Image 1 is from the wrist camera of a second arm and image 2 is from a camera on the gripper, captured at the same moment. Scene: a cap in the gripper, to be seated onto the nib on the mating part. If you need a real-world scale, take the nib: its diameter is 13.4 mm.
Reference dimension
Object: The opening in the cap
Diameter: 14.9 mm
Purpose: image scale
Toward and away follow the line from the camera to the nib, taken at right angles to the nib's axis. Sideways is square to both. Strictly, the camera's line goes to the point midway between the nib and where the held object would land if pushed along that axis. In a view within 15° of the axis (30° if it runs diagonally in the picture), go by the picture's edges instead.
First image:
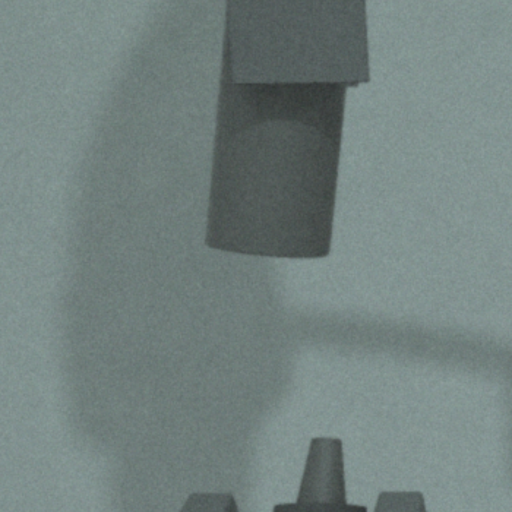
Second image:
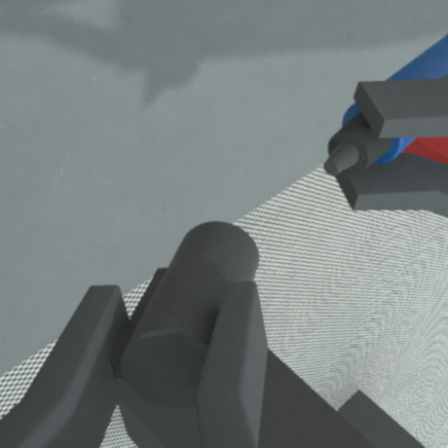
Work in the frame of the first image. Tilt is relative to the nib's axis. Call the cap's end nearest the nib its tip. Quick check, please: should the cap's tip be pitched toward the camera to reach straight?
Yes
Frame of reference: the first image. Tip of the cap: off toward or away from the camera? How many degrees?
Away, 24°
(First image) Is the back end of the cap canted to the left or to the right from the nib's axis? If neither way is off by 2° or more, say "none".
none
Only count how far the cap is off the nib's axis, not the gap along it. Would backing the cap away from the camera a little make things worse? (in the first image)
Yes
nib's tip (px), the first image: (326, 439)
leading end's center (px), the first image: (268, 249)
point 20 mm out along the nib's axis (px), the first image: (338, 298)
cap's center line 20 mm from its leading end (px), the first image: (280, 117)
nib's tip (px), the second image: (330, 167)
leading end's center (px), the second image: (220, 254)
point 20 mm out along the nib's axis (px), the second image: (286, 205)
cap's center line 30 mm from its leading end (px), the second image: (182, 343)
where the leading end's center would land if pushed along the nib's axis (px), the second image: (292, 194)
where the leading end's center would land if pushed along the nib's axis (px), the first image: (247, 449)
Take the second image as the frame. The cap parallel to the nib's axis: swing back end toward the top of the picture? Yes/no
yes
